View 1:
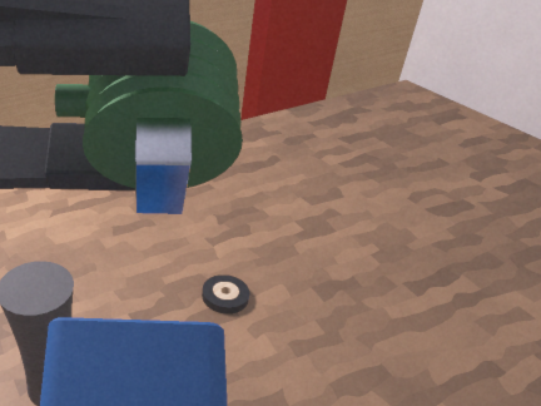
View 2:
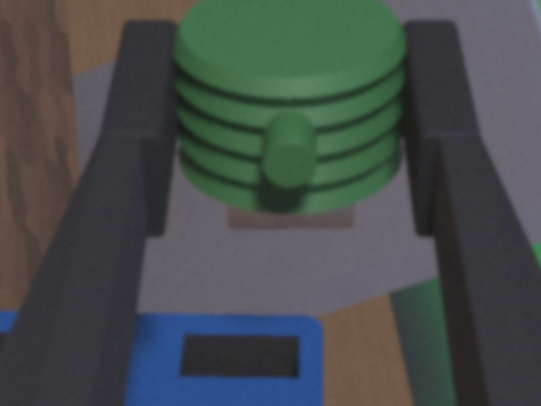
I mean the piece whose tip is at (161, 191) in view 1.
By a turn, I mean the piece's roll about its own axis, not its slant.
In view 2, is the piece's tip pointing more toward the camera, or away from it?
Away
